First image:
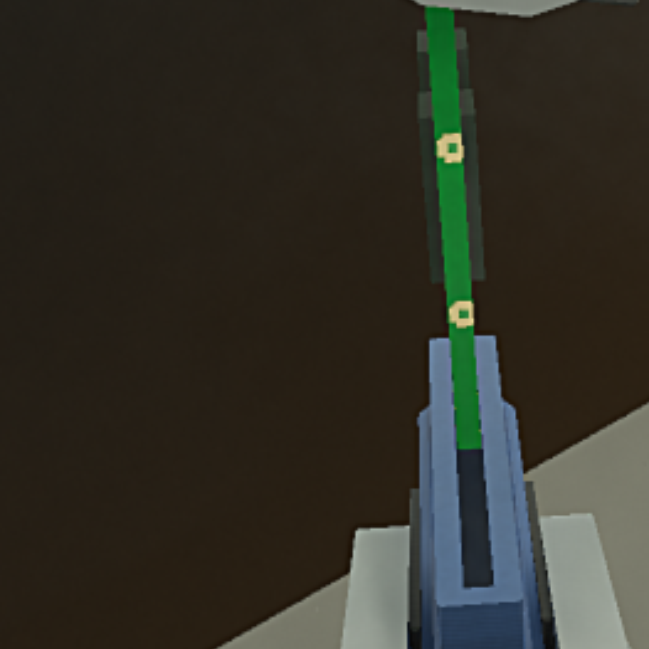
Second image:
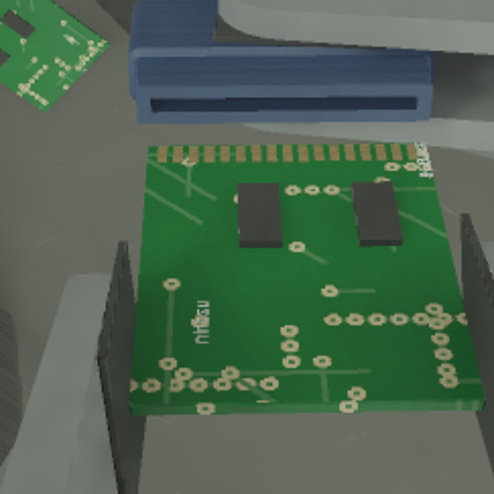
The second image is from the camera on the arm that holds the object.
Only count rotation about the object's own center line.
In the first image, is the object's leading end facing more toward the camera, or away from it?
Away
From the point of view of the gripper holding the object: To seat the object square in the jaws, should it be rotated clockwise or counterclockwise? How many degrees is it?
Counterclockwise, 5°
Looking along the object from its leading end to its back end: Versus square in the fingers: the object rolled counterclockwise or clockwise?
Counterclockwise
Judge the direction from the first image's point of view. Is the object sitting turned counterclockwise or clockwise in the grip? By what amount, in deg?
Clockwise, 5°
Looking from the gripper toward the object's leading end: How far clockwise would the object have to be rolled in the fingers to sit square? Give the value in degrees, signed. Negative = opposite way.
-5
